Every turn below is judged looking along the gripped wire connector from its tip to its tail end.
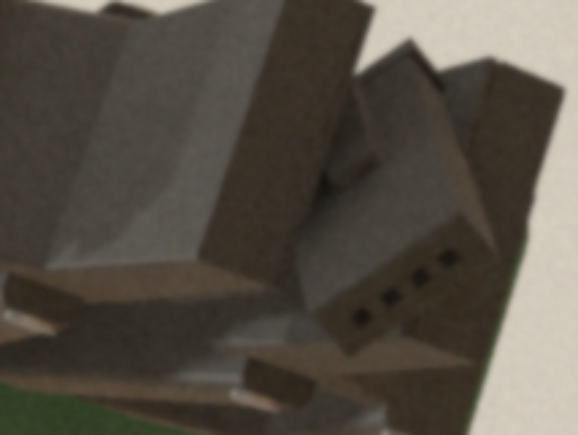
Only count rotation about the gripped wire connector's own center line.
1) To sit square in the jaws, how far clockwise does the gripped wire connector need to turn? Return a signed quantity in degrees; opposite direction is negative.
-27
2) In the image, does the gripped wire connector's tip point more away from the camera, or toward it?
Toward
